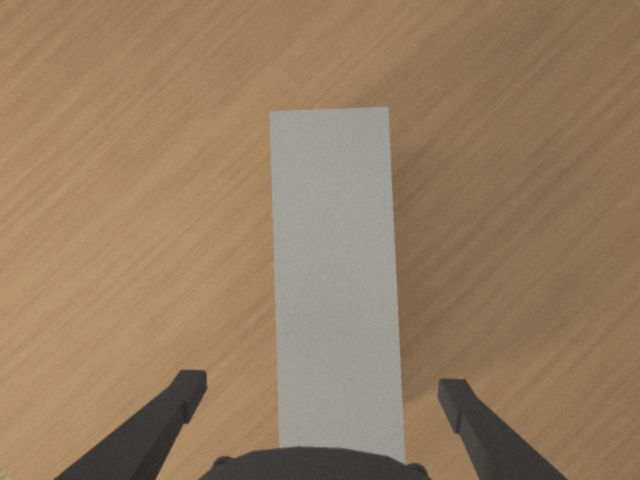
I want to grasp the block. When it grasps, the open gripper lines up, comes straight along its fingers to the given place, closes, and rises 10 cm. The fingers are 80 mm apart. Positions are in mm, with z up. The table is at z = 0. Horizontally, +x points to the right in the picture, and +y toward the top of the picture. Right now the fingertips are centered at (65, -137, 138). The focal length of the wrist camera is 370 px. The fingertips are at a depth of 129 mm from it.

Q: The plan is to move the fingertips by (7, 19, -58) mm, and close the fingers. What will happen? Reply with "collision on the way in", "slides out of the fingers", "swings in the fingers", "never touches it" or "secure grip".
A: never touches it

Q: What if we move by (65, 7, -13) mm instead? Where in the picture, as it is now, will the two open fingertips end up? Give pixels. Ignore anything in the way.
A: (388, 352) and (600, 359)

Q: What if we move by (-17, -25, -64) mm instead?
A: (213, 388) and (367, 394)
